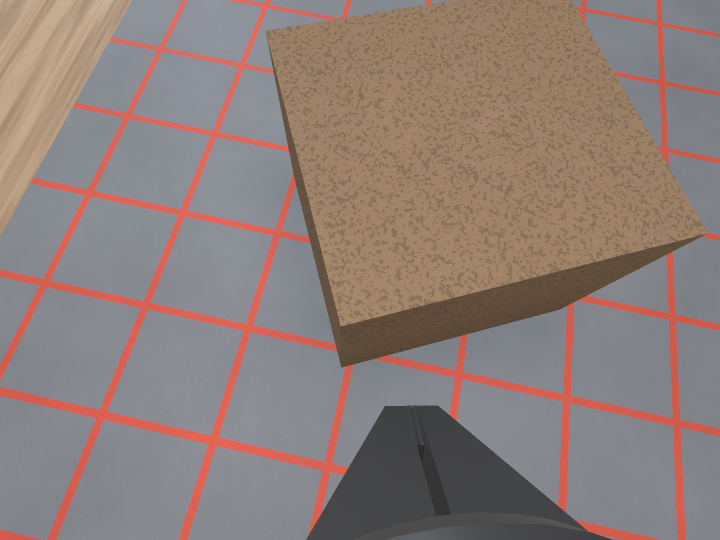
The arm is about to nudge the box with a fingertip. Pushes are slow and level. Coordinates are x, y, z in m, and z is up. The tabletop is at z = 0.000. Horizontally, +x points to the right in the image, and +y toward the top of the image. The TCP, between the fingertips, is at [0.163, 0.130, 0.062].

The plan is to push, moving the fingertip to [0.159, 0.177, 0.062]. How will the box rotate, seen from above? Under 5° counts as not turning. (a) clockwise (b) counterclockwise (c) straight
a

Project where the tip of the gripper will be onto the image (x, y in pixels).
[394, 264]

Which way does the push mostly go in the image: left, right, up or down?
up

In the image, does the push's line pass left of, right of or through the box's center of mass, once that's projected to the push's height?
Left of it
